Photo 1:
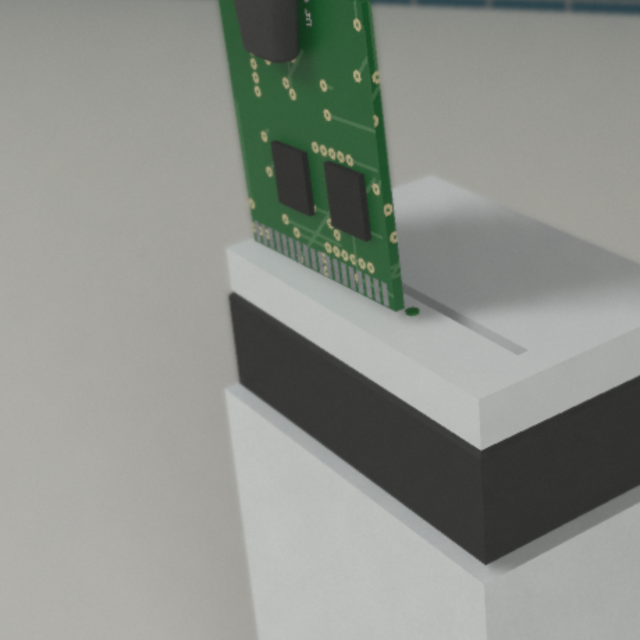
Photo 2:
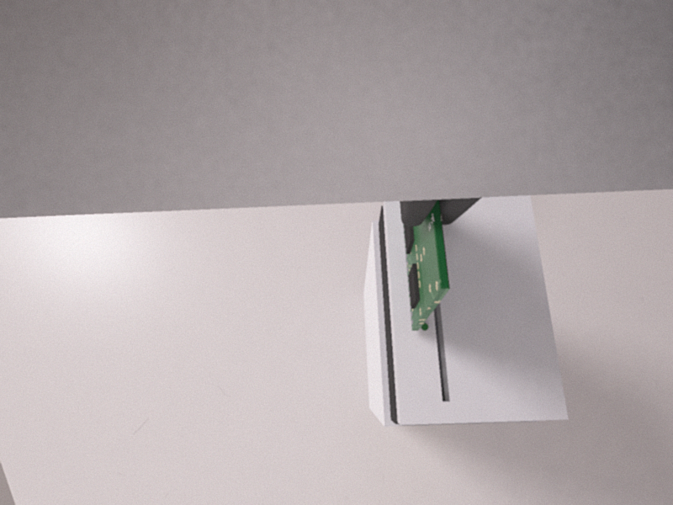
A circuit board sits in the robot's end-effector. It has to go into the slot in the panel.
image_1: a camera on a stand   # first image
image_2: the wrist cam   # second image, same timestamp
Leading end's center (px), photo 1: [324, 273]
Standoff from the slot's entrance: 1.0 mm
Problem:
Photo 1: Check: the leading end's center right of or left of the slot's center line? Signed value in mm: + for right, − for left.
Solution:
-15.4
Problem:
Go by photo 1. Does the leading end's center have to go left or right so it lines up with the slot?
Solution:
Right
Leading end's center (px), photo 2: [408, 262]
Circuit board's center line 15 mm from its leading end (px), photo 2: [415, 243]
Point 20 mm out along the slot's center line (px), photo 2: [455, 314]
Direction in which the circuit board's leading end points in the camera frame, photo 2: [0.05, 0.33, 0.94]
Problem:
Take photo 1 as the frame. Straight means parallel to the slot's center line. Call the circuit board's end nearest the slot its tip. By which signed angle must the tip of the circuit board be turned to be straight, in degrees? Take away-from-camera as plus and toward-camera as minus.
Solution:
+1.7°
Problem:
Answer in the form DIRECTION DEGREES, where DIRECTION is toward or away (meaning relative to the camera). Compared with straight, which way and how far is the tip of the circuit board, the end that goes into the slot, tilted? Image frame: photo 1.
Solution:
toward 1.7
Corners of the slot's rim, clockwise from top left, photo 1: [350, 264], [361, 260], [528, 350], [517, 355]
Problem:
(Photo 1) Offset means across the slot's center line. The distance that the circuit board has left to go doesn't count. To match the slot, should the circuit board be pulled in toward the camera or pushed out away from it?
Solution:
Pulled in
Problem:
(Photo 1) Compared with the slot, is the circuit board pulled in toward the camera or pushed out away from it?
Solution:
Pushed out
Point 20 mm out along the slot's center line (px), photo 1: [425, 173]
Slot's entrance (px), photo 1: [433, 304]
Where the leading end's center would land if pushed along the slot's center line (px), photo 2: [408, 263]
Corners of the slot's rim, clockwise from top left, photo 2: [428, 257], [435, 257], [450, 401], [442, 401]
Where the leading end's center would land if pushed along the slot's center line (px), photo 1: [325, 278]
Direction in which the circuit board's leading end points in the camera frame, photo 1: [0.13, 0.91, 0.40]
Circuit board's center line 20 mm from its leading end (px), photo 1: [307, 146]
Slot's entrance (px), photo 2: [438, 326]
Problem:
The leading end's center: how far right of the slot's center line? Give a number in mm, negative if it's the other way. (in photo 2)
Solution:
-7.2
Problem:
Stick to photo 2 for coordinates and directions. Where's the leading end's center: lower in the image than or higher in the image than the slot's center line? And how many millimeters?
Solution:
Higher, 17.4 mm
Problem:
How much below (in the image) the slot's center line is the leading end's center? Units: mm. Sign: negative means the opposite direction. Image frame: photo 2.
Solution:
-17.4
